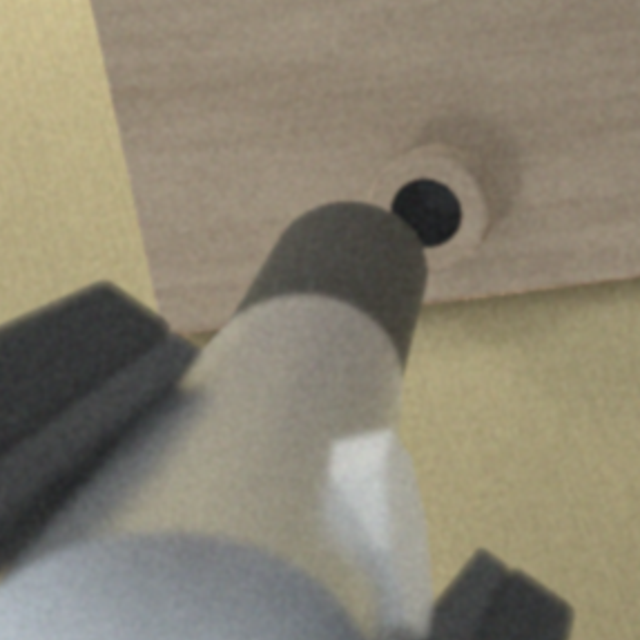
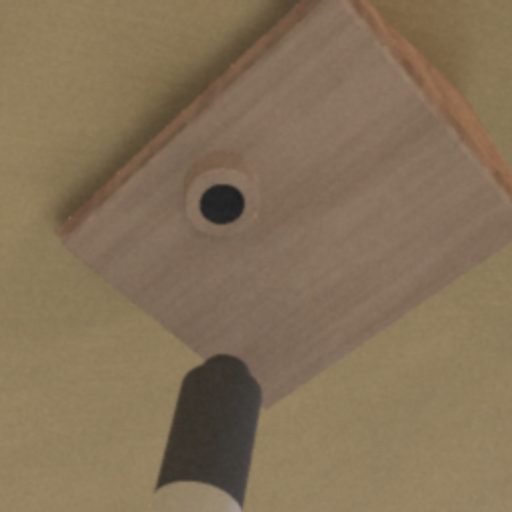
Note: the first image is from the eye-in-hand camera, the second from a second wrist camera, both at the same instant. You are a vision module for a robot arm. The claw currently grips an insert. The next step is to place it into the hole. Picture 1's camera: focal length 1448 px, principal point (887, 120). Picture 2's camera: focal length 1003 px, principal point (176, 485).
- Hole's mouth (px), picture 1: (426, 213)
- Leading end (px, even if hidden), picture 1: (356, 255)
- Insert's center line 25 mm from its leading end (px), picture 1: (317, 351)
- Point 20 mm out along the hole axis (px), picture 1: (377, 254)
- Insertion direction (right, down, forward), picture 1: [-0.03, -0.17, 0.98]
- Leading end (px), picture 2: (225, 372)
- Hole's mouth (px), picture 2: (222, 204)
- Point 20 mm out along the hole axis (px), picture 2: (225, 261)
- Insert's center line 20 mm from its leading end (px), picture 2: (208, 455)
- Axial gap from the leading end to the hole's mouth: 42.3 mm
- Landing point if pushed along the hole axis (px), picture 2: (218, 239)
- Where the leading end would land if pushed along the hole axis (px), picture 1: (465, 167)

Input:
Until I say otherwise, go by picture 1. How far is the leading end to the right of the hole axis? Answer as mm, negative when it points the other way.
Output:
5.3

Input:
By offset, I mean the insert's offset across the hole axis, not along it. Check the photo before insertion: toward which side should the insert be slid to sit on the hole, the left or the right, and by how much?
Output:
The left, 5.3 mm

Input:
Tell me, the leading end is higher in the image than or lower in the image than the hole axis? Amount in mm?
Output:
6.0 mm higher

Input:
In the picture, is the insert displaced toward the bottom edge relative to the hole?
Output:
No

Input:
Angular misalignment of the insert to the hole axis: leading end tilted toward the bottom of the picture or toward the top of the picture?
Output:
Up

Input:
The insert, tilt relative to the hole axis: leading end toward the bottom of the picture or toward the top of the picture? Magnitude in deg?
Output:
3.2° up
